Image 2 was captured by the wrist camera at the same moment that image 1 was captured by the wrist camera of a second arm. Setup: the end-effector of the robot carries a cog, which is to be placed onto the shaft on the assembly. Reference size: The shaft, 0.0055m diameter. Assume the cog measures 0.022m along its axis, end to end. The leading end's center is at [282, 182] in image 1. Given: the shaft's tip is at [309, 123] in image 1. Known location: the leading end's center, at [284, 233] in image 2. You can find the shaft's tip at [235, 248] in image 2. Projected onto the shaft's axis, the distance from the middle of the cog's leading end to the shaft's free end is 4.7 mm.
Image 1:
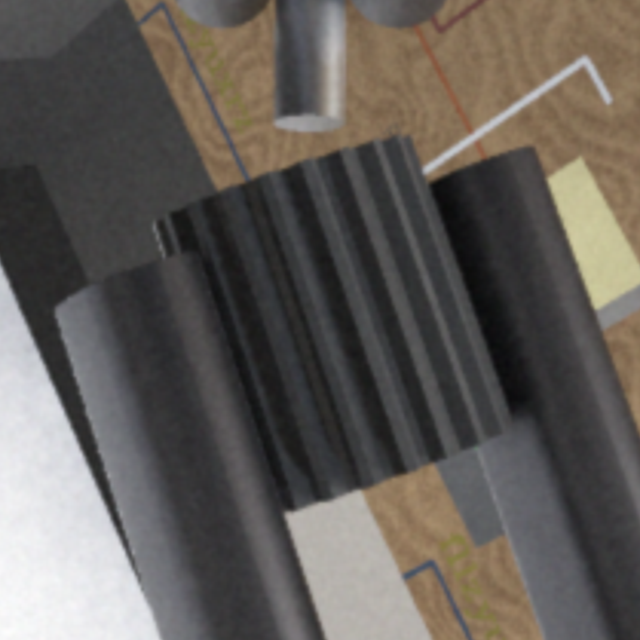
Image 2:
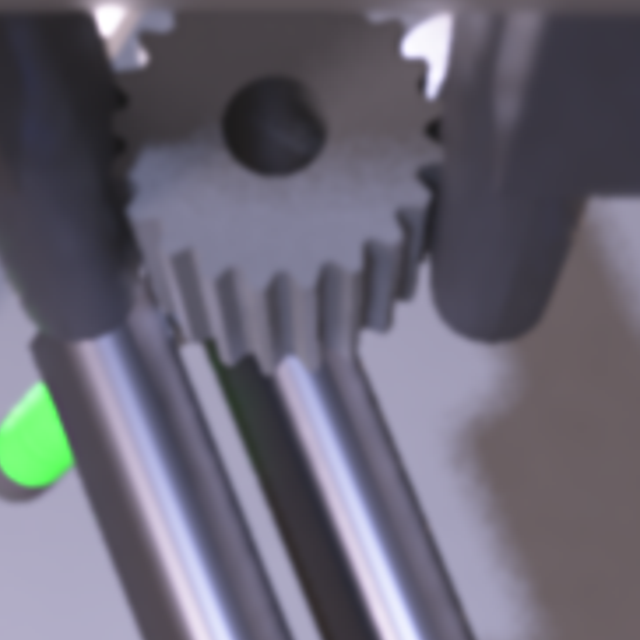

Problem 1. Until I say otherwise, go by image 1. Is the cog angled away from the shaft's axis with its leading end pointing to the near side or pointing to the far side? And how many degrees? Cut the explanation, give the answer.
near side, 5 degrees
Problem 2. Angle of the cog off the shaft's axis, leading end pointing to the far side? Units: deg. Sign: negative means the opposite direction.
-5
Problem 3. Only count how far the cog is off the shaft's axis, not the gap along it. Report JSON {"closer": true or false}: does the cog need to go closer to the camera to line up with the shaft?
{"closer": false}
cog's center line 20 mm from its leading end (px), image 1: [370, 439]
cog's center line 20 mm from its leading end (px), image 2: [276, 139]
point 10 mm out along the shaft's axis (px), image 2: [279, 204]
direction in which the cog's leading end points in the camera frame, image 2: [0.00, 0.22, 0.98]
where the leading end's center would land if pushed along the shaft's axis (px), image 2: [263, 252]
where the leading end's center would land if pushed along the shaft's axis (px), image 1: [283, 120]
